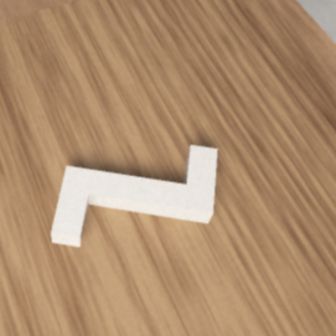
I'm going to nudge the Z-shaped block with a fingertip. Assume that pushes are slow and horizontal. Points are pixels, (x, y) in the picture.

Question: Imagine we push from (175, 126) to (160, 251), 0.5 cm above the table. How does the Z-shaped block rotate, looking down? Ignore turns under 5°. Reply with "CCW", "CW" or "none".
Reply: CW
